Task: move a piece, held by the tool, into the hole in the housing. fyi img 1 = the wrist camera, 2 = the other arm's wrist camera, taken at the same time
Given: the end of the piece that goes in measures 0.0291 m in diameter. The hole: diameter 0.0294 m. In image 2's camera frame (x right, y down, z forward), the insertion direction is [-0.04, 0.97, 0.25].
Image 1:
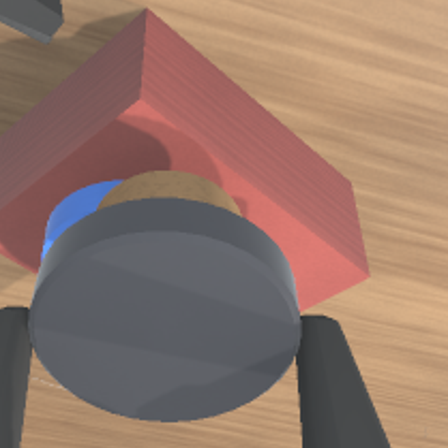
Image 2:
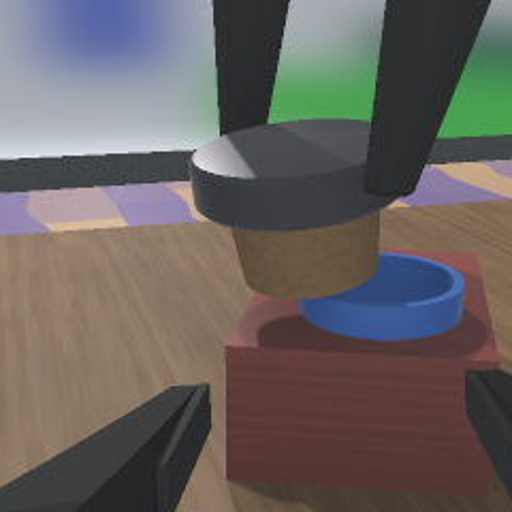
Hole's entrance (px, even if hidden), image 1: [130, 266]
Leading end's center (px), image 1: [168, 232]
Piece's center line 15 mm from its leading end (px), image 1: [165, 291]
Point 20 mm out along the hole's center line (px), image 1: [123, 357]
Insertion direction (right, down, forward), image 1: [0.03, -0.72, 0.70]
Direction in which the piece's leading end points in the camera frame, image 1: [0.04, -0.60, 0.80]
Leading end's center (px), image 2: [311, 268]
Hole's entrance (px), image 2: [382, 277]
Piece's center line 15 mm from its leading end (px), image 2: [303, 197]
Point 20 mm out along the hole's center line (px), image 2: [386, 181]
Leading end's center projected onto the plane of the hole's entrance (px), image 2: [311, 279]
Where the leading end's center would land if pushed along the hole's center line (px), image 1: [168, 222]

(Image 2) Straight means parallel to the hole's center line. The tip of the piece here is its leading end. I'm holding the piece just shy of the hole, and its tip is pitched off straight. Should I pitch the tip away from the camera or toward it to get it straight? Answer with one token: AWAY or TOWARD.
TOWARD

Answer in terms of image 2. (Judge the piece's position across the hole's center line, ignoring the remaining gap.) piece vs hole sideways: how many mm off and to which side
14.2 mm, left

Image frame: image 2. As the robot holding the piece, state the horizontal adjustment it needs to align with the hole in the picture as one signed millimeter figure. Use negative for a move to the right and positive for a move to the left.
-14.2 mm

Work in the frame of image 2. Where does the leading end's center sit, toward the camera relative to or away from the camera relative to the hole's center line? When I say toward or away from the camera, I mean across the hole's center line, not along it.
Toward

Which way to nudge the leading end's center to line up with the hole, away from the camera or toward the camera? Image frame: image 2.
Away

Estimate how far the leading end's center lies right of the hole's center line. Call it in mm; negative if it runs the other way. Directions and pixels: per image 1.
6.6

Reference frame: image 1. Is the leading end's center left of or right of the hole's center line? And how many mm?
Right, 6.6 mm
